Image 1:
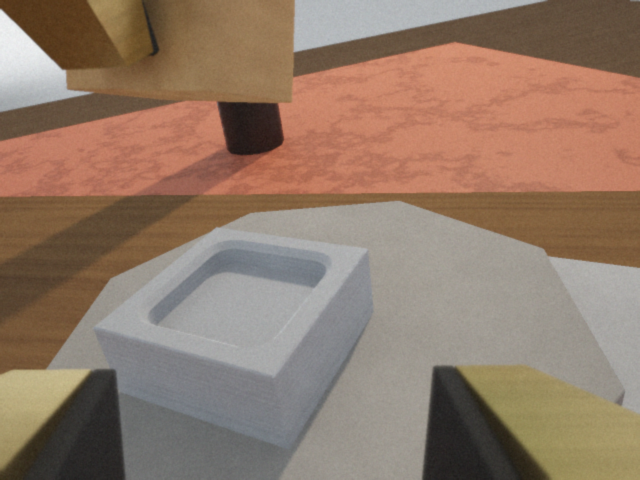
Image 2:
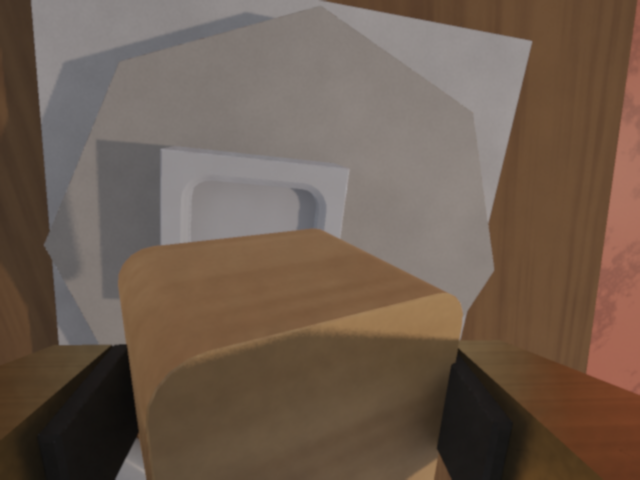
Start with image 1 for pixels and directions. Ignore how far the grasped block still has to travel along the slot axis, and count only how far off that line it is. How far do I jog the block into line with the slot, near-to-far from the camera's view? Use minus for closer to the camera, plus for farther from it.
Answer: +2.3 mm
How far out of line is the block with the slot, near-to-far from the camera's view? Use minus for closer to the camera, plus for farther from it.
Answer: -2.3 mm
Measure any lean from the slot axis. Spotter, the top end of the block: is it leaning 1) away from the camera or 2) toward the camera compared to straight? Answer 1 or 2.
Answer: 1
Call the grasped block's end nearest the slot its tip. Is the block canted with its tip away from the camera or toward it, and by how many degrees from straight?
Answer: Tip toward the camera, 15°
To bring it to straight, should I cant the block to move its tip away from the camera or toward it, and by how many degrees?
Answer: Tip away from the camera, 15°
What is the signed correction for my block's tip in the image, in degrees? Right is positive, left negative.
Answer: 13°
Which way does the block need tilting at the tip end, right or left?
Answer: Right
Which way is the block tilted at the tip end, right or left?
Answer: Left
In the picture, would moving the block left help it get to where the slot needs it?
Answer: No
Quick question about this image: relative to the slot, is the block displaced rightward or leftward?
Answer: It's displaced leftward.
